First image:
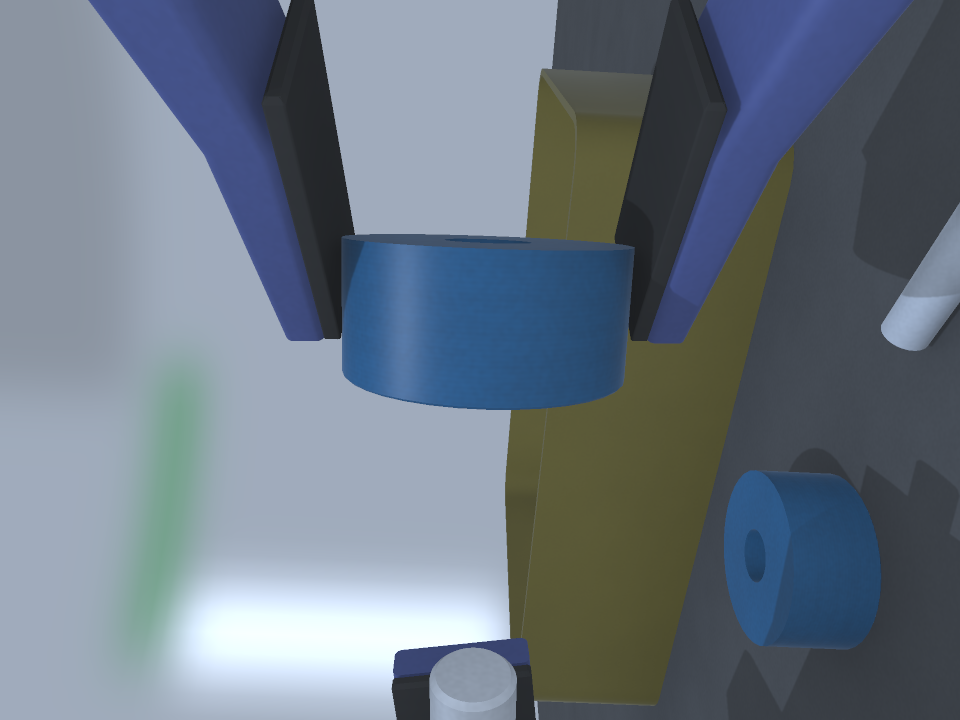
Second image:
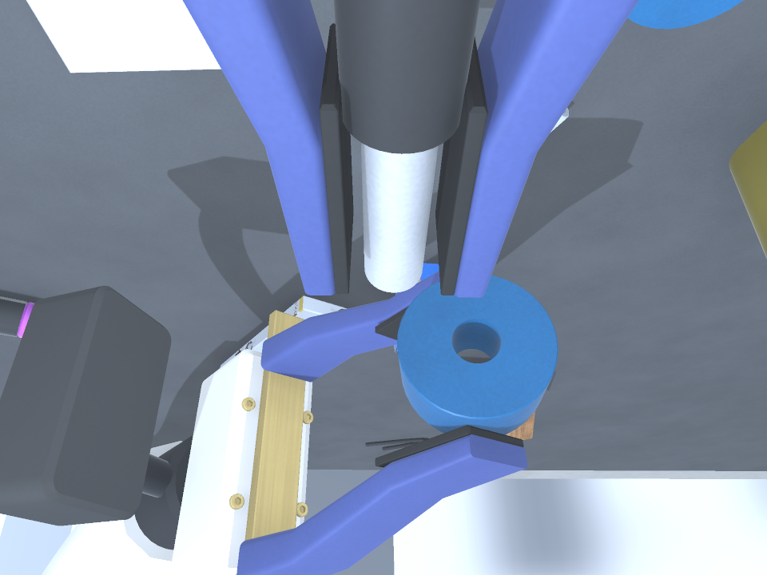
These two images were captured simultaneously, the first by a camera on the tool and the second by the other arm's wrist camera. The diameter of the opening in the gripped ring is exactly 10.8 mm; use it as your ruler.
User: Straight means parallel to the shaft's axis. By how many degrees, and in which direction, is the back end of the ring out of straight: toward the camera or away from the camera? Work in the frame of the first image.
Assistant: 5.5°, away from the camera
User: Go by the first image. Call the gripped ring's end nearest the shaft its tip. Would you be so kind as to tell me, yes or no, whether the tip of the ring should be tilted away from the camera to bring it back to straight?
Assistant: Yes
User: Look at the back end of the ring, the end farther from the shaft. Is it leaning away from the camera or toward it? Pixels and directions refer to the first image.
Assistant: Away
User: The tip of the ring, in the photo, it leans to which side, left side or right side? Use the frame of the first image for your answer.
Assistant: left
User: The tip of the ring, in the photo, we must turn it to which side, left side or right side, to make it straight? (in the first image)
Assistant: right
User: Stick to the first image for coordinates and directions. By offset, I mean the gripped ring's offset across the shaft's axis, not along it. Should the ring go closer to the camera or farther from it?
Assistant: Closer
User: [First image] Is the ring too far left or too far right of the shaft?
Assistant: right
